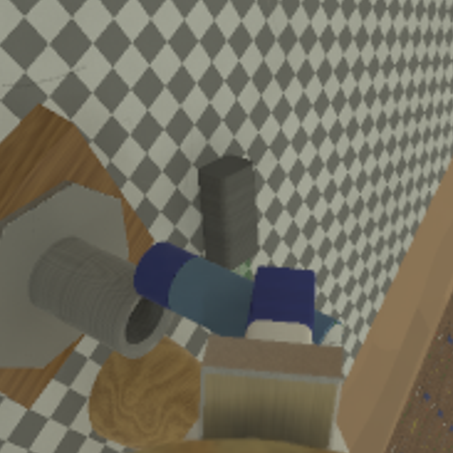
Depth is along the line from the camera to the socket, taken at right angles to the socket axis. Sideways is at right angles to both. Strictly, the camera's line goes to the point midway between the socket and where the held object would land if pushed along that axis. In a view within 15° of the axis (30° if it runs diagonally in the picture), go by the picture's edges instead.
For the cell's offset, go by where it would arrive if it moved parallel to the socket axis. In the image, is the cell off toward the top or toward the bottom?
Top
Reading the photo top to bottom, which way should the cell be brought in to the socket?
Toward the bottom
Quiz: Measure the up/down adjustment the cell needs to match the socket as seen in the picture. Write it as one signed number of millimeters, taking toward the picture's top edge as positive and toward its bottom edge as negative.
-11.5 mm
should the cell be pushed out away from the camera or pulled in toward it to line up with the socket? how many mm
pushed out away from the camera, 12.5 mm
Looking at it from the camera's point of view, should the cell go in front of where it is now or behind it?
behind
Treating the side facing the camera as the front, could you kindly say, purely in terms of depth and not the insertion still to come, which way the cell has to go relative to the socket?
Toward the back
